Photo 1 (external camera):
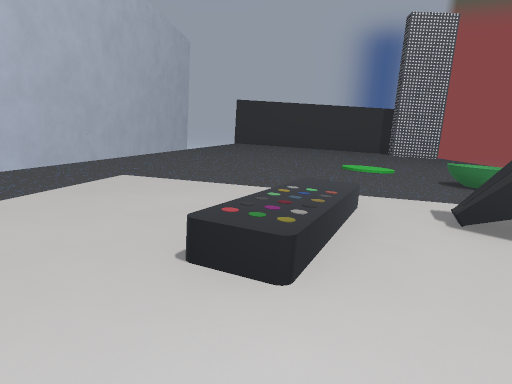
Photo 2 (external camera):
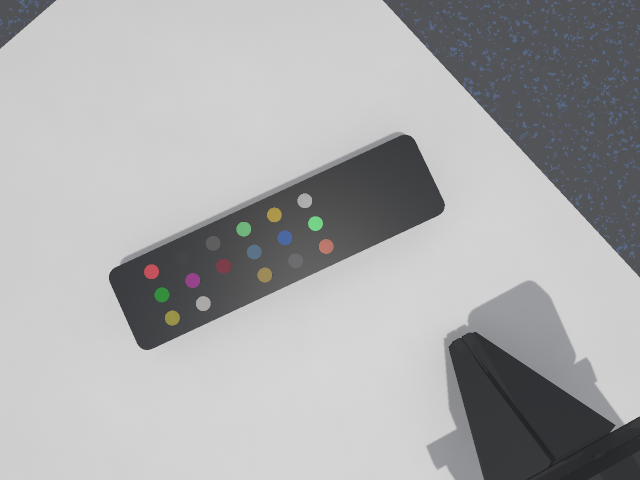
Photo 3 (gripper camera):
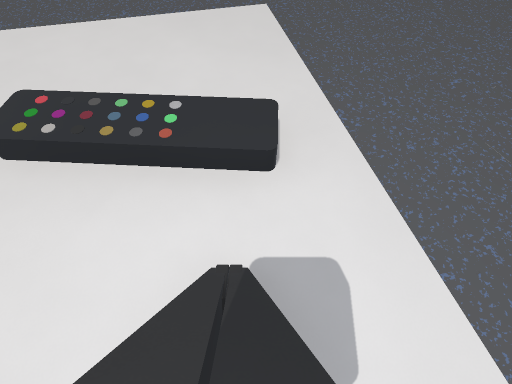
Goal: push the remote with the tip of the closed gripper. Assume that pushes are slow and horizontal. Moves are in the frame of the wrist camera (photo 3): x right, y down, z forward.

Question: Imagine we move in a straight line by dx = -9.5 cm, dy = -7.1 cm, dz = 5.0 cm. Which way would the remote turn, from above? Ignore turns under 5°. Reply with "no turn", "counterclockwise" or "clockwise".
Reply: clockwise

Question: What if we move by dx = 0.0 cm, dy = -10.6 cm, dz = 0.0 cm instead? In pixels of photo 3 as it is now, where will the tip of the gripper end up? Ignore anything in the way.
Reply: (229, 22)
